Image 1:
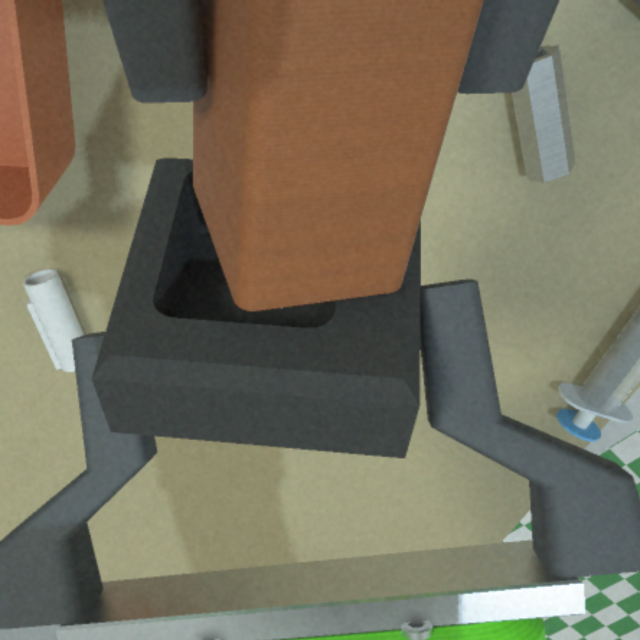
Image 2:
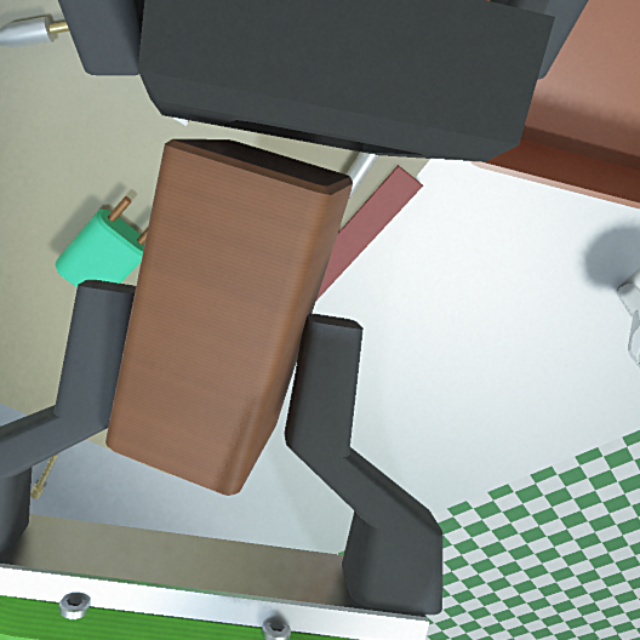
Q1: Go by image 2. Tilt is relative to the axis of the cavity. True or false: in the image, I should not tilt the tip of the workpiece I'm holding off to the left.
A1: False
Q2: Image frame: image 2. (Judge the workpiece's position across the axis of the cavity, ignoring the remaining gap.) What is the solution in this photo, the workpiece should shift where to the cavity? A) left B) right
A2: B
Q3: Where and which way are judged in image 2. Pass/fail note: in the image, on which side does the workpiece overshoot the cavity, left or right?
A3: Left
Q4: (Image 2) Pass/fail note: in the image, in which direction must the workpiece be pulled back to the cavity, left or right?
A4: Right
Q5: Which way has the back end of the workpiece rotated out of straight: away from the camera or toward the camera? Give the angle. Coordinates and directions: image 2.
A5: Away from the camera, 5°
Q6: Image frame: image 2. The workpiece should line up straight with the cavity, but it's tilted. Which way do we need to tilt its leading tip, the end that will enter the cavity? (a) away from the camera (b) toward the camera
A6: a
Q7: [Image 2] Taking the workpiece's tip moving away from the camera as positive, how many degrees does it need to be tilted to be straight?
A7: 5°
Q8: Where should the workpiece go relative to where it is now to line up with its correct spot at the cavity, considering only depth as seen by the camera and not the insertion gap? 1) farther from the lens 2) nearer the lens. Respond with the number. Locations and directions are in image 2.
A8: 1
